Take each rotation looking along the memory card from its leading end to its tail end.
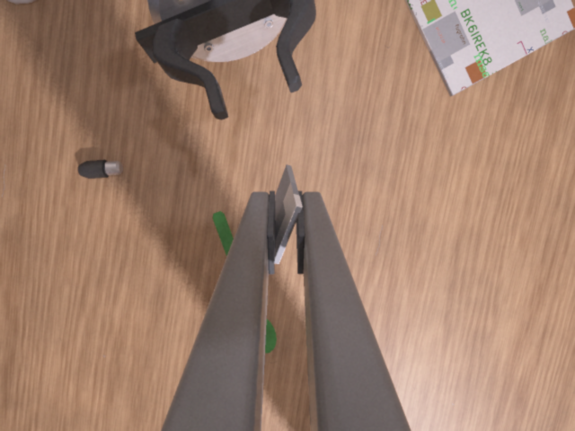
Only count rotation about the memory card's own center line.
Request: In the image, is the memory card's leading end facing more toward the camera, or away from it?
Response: away
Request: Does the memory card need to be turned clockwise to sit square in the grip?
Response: yes
